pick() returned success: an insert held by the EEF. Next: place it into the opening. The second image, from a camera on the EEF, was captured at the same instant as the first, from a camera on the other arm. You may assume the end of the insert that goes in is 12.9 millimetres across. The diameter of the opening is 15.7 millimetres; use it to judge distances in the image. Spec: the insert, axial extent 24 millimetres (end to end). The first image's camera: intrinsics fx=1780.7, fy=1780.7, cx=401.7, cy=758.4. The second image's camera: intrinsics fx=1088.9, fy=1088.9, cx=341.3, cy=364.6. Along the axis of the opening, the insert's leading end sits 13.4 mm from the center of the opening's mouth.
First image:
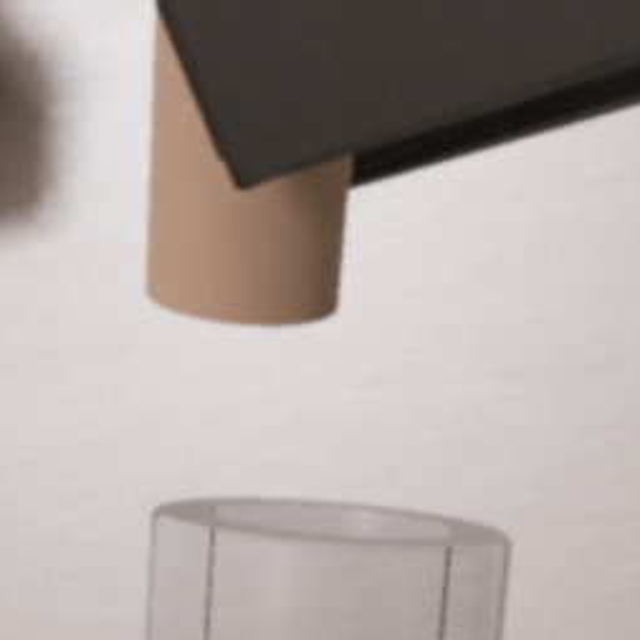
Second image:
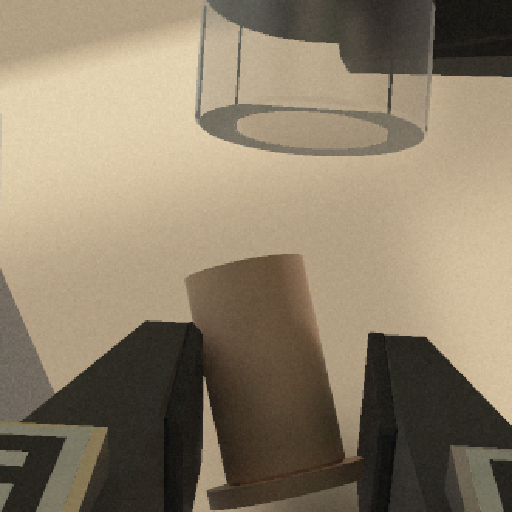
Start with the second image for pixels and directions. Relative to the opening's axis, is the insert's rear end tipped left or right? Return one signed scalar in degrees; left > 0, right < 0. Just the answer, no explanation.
-15
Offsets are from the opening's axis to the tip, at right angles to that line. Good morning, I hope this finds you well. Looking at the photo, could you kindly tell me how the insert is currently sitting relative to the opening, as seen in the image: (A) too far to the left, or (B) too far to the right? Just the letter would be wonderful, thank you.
A
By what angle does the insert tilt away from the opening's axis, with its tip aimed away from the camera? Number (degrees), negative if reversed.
+2
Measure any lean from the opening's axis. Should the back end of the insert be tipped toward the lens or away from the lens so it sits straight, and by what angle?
Away from the lens, 2°
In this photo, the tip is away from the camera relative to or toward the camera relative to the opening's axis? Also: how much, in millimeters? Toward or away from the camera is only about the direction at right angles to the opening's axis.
7.4 mm away
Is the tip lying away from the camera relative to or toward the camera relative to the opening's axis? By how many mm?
7.4 mm away
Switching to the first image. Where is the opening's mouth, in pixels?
(332, 520)
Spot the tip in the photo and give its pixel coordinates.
(242, 298)
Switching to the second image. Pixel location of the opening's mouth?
(311, 131)
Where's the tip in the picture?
(243, 268)
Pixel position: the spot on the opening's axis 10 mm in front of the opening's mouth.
(306, 230)
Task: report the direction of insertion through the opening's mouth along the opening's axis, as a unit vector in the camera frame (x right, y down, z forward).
[0.06, -1.00, 0.02]
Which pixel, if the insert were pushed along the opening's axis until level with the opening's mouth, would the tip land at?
(251, 143)
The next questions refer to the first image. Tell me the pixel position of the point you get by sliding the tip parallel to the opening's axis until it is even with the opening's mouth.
(230, 500)
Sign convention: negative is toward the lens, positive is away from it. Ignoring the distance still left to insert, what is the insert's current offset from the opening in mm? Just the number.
6.8
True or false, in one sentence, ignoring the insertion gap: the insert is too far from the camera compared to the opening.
True, it is too far from the camera.
